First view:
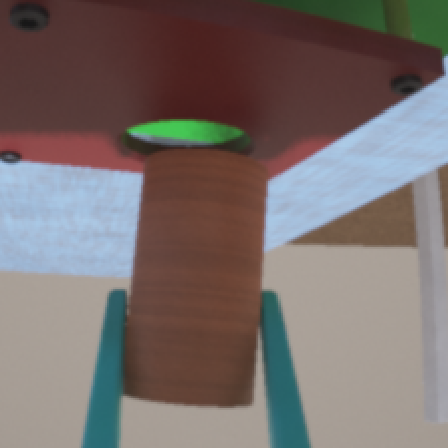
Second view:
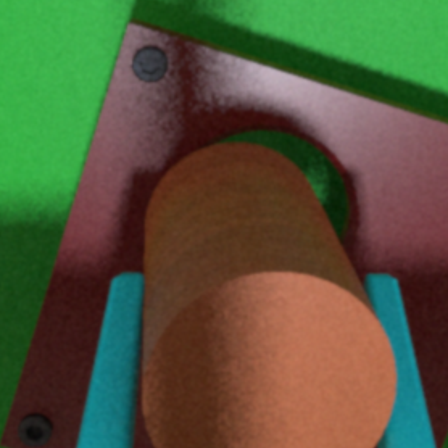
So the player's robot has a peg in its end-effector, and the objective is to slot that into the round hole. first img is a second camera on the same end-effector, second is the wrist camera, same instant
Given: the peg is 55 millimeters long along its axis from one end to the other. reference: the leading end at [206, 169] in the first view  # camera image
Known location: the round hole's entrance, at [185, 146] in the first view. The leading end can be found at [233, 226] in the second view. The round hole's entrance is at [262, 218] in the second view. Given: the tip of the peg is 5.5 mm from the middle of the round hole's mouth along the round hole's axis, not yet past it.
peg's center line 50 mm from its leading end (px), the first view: [188, 378]
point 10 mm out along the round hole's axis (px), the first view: [184, 186]
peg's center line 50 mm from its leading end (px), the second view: [267, 371]
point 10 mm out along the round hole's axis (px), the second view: [264, 238]
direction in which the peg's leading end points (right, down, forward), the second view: [-0.14, -0.21, 0.97]
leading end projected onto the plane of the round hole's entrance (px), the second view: [233, 215]
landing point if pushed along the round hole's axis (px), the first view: [206, 147]
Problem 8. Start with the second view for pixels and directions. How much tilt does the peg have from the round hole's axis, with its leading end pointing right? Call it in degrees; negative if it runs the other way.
-4.6
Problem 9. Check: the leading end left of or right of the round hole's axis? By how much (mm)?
left, 5 mm
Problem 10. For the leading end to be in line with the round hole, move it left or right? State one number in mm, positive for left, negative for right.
-5
